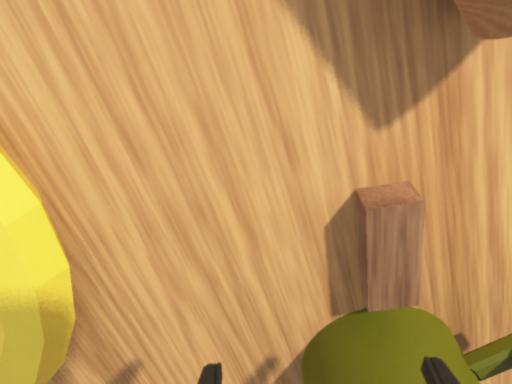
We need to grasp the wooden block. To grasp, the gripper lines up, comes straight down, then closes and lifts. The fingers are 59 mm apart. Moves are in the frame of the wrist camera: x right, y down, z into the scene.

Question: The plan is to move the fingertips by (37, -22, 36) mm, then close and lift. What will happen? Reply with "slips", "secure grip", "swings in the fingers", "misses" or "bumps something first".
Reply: misses
